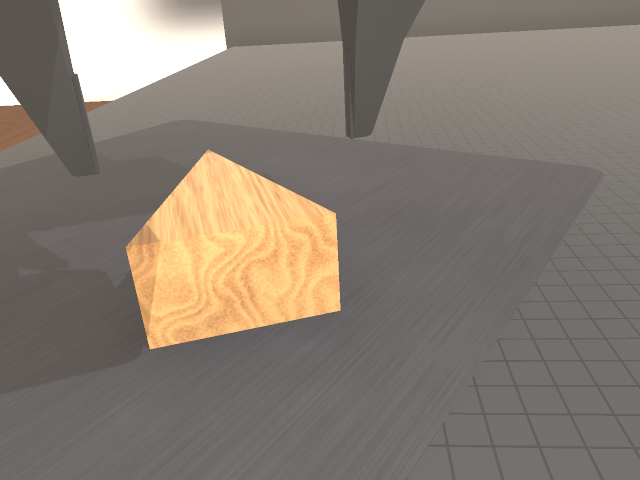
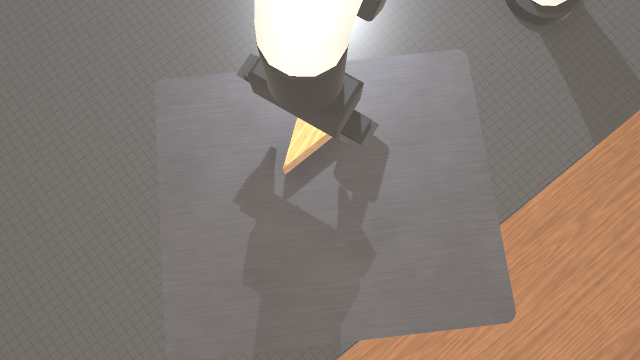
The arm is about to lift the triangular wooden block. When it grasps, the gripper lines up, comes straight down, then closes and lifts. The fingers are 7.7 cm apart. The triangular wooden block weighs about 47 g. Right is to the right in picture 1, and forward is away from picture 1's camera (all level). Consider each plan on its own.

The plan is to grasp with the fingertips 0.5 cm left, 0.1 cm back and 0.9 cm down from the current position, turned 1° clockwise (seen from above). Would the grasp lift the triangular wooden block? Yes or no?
No

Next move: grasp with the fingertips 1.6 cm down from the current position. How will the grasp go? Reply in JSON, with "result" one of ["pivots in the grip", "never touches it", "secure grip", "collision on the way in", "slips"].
{"result": "secure grip"}

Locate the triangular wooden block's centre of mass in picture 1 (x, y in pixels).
(230, 240)
